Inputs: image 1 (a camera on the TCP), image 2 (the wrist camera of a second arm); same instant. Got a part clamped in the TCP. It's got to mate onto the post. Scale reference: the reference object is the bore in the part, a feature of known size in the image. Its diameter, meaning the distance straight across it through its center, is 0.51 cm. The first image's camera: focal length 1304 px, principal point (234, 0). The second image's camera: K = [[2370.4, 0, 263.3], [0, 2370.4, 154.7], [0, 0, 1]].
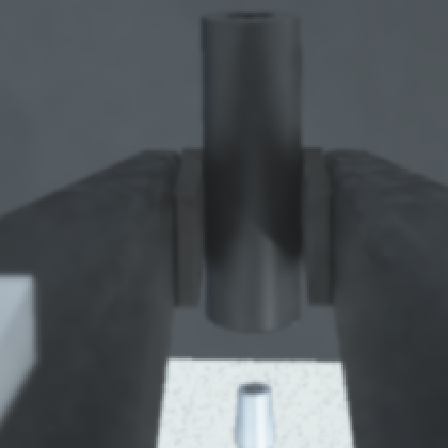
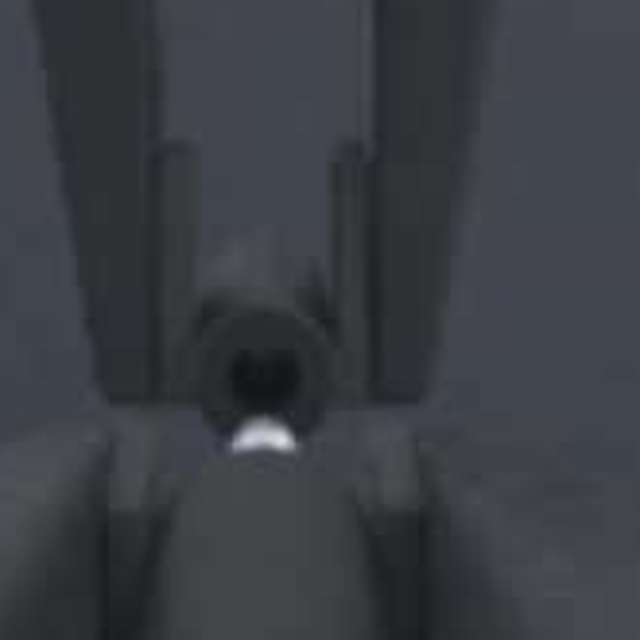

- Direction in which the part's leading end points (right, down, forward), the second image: [0.00, 0.11, -0.99]
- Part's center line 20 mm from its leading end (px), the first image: (252, 130)
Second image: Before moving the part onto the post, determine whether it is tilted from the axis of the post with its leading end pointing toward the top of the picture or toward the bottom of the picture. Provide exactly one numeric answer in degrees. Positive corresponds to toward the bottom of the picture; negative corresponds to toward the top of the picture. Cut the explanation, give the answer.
0
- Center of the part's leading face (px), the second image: (264, 378)
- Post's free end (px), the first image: (254, 388)
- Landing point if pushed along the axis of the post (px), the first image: (254, 398)
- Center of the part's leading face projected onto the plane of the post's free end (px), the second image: (264, 407)
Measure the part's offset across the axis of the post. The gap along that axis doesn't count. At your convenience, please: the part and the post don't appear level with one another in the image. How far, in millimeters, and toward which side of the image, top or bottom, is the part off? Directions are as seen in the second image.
Toward the top, 2.6 mm
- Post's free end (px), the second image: (263, 446)
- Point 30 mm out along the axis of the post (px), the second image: (263, 355)
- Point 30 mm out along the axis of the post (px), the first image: (251, 117)
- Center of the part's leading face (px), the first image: (254, 315)
